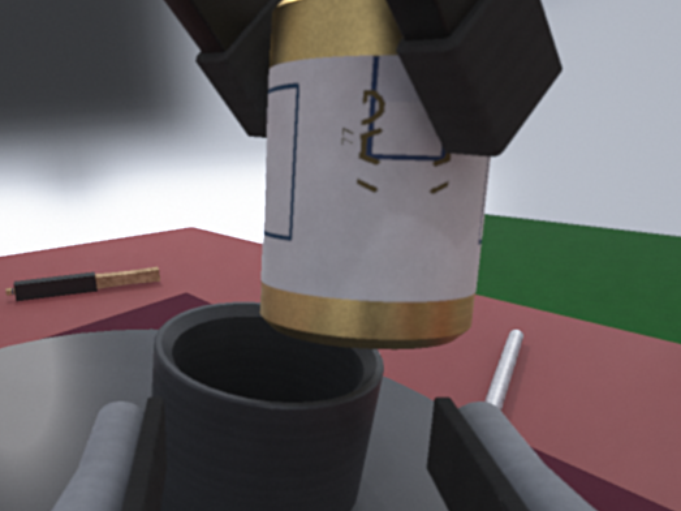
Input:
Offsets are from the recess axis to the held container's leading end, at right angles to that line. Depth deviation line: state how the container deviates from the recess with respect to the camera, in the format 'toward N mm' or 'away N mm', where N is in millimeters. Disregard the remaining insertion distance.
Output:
toward 7.0 mm

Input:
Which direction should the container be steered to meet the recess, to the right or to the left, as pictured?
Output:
It should be steered to the left.

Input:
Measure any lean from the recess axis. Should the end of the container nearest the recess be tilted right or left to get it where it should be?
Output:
left

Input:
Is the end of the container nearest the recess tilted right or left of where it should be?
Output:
right

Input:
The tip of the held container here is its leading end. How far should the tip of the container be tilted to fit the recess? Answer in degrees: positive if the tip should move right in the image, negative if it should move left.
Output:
-5°

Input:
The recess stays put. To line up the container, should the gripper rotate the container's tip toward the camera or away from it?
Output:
Rotate the tip 12° away from the camera.
